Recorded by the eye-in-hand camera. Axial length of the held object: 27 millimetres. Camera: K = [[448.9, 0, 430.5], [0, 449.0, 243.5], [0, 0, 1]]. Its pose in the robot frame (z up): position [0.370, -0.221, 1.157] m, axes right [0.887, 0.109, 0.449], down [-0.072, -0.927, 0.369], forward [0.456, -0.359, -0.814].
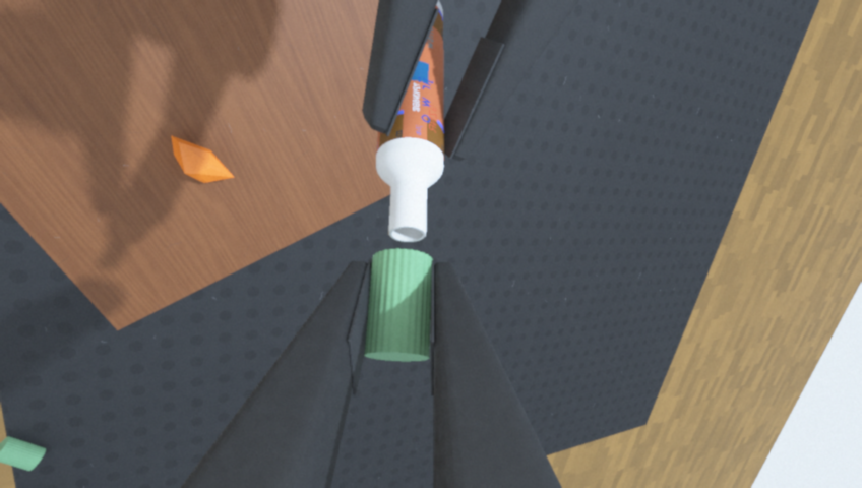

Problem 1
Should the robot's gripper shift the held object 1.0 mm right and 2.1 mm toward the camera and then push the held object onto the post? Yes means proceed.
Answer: No. Tilt the held object's tail end 3.0° toward the camera, pivoting on its leading end. Then make that move, and push it straight on.

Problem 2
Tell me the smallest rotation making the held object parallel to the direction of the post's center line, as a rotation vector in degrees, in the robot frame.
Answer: [-3, 1, 0]

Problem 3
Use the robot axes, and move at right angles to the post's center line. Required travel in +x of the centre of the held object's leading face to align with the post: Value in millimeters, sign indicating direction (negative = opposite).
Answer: 0.2

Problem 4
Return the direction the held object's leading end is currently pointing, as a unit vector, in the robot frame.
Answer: [0.27, 0.73, -0.63]

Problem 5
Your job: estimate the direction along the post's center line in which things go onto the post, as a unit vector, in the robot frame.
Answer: [0.26, 0.69, -0.67]

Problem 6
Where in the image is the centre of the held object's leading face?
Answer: (402, 259)

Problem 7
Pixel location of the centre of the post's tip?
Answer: (407, 234)

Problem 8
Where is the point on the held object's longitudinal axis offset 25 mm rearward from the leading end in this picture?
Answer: (397, 347)

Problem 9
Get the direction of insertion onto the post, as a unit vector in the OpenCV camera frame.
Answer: [0.01, -0.91, 0.42]

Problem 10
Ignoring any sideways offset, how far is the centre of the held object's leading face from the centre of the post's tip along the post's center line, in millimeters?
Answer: 7.0 mm

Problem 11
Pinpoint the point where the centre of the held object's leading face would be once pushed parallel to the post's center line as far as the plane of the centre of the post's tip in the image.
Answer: (403, 237)

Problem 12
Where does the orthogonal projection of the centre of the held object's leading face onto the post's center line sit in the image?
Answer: (406, 256)

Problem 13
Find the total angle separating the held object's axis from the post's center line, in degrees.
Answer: 3.2°
